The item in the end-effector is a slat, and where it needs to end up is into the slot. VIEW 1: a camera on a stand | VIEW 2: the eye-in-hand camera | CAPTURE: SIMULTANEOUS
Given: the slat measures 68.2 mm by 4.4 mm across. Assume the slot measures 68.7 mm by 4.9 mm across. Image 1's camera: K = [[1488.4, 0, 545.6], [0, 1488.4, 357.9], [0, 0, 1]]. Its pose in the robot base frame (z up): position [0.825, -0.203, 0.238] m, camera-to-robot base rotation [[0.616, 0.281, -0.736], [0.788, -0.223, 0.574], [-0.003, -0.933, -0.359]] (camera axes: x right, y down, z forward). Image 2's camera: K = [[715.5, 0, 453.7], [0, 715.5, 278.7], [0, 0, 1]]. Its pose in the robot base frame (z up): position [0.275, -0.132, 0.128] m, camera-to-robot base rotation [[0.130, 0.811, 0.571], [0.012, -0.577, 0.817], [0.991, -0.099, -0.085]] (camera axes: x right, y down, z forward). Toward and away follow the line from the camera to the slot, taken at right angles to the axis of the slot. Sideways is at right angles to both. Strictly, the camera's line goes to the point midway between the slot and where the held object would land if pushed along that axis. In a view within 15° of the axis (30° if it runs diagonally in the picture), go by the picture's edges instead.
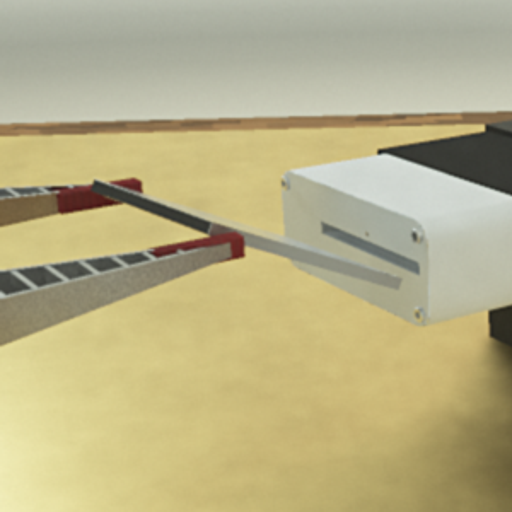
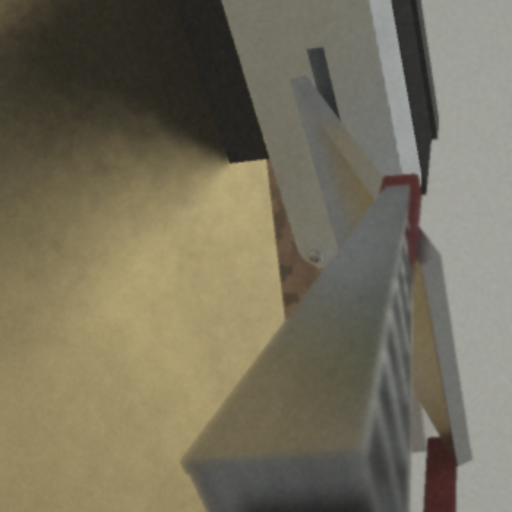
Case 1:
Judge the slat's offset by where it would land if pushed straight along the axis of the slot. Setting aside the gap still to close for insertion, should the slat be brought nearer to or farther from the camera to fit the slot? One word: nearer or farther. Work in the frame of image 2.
nearer
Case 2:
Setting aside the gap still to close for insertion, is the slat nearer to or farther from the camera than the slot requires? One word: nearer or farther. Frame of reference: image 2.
farther
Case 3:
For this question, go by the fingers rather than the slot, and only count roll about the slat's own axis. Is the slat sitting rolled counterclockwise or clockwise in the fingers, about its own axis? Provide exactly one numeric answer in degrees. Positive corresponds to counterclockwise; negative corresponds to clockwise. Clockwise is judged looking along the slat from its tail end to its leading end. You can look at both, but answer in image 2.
+4
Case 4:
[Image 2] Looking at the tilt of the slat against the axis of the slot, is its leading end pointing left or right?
Left
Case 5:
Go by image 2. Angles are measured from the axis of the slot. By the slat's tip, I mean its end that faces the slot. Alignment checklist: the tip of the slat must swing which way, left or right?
right
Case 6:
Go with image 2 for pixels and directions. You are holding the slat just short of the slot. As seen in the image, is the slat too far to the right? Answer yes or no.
No
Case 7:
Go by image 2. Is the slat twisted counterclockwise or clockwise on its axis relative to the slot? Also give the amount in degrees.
0°
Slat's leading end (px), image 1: (339, 262)
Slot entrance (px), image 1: (368, 247)
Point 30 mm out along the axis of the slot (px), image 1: (296, 262)
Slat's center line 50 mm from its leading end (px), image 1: (232, 230)
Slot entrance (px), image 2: (341, 158)
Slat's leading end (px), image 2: (326, 182)
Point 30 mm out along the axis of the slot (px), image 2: (326, 205)
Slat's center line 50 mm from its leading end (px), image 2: (389, 281)
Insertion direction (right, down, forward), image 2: [0.01, -0.58, 0.82]
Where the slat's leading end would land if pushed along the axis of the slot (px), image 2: (333, 162)
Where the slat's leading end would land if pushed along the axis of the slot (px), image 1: (370, 255)
